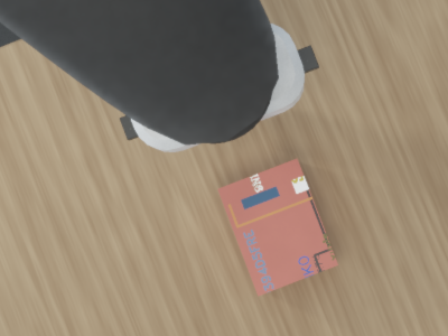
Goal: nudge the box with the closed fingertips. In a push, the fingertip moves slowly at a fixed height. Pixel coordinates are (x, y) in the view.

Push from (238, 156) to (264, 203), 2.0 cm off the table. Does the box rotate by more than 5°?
No
